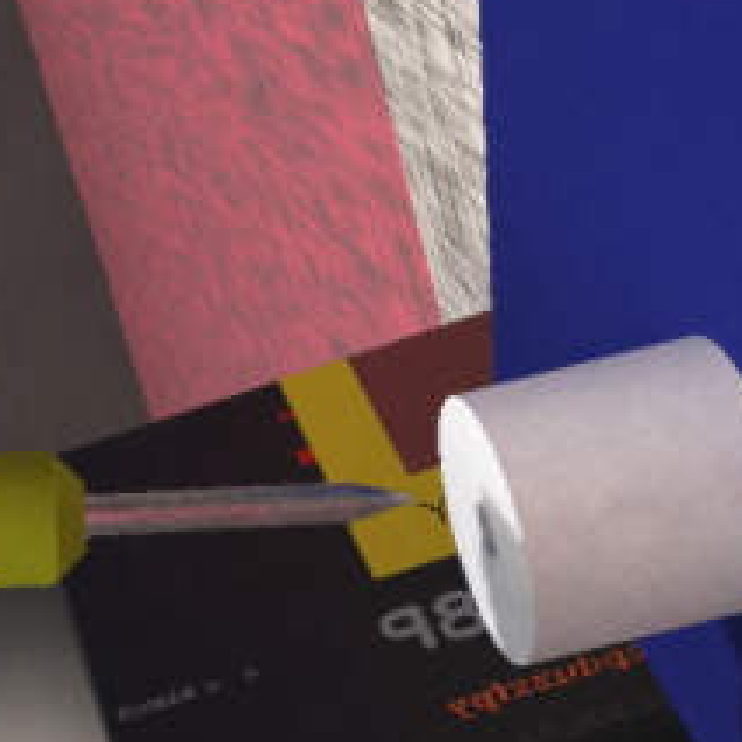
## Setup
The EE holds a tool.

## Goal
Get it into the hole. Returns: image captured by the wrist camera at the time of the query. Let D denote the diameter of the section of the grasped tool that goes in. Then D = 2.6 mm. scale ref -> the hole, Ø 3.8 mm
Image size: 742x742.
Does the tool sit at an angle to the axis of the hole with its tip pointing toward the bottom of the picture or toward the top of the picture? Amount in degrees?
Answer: 11 degrees down
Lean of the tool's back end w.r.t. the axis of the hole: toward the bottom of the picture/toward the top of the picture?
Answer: Up
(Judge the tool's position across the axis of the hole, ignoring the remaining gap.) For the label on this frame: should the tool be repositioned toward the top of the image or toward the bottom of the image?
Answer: Bottom
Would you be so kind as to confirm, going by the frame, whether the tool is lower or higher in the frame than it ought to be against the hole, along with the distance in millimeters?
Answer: Higher, 3.1 mm
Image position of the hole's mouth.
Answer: (485, 531)
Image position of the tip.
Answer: (412, 499)
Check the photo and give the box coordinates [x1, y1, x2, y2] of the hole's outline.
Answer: [474, 502, 495, 560]
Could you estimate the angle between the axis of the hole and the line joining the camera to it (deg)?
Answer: 77
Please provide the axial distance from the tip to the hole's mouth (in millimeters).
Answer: 4.2
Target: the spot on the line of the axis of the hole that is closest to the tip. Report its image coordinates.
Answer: (420, 547)
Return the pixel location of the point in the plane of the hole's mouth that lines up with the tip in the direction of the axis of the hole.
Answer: (477, 482)
